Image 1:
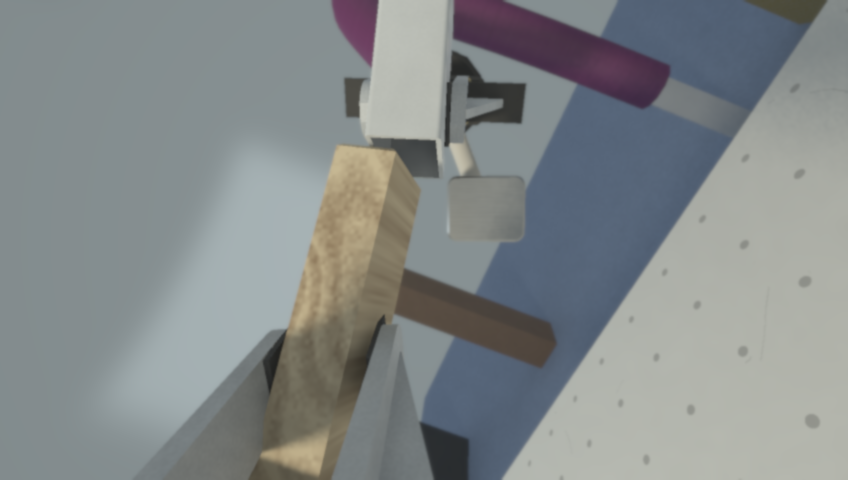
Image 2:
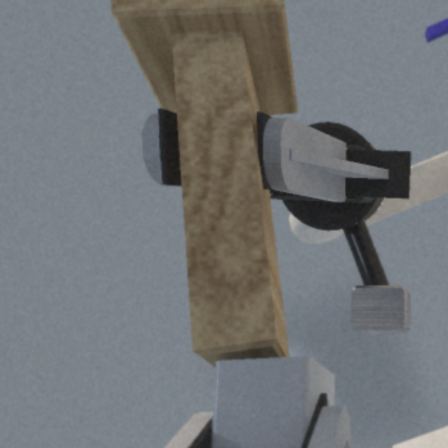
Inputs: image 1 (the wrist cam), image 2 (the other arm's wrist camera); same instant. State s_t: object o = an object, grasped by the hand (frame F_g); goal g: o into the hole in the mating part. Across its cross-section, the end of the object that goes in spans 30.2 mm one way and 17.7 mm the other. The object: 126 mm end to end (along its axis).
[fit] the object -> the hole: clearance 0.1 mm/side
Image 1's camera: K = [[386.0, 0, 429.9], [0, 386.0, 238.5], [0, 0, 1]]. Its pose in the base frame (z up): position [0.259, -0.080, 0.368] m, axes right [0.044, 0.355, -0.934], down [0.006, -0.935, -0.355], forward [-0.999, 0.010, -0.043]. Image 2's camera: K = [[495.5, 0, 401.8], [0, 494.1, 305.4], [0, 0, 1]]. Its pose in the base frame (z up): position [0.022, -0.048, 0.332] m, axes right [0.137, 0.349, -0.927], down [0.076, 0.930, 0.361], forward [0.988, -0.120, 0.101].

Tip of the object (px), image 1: (384, 166)
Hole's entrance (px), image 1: (408, 160)
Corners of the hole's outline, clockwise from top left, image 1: (369, 137), (435, 139), (439, 178), (387, 175)
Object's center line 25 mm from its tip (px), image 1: (365, 243)
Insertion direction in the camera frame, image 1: [0.07, -0.98, 0.18]
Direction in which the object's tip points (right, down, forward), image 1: [0.20, -0.96, 0.18]
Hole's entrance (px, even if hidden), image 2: (281, 369)
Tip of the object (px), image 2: (248, 363)
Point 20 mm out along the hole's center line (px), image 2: (283, 291)
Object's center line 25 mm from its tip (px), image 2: (239, 269)
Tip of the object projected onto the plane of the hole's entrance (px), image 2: (248, 369)
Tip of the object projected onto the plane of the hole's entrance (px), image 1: (384, 161)

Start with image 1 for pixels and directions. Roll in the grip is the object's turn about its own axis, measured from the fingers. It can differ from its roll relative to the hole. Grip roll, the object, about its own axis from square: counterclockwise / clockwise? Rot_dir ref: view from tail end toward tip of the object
Counterclockwise

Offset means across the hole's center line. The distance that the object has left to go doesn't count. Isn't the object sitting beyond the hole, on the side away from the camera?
Yes

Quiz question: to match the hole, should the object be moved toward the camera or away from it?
Toward it

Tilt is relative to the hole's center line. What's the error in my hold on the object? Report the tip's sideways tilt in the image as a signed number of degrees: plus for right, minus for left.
7.8°

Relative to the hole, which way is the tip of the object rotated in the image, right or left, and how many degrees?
Right, 7.8 degrees

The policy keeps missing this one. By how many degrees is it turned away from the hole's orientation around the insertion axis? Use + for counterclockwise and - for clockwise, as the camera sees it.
9.1°

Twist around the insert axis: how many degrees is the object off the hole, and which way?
9.1°, counterclockwise

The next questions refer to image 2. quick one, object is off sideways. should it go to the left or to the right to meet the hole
to the right

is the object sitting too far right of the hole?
no
